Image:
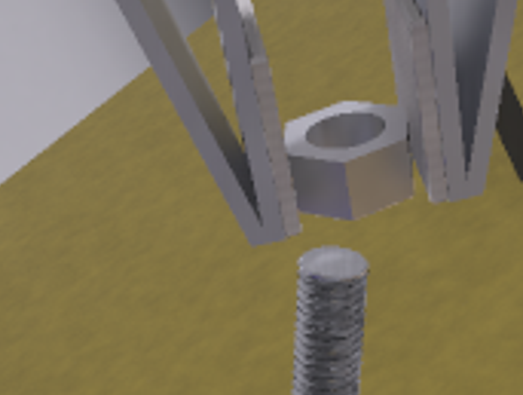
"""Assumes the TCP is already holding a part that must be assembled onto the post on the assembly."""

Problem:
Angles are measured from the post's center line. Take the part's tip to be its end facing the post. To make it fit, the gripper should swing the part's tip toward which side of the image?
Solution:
Left
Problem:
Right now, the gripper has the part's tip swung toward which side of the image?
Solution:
Right
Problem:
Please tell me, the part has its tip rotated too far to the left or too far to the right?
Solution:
Too far to the right.
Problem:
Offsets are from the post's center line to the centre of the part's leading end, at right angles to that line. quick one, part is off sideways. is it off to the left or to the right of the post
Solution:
to the right
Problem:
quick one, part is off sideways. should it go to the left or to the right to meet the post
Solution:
to the left
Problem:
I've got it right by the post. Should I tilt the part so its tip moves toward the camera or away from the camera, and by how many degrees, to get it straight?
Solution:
Tip toward the camera, 3°
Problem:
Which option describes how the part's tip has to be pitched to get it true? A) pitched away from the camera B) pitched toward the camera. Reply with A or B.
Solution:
B
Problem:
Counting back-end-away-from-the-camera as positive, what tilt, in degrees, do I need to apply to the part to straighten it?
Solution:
3 degrees
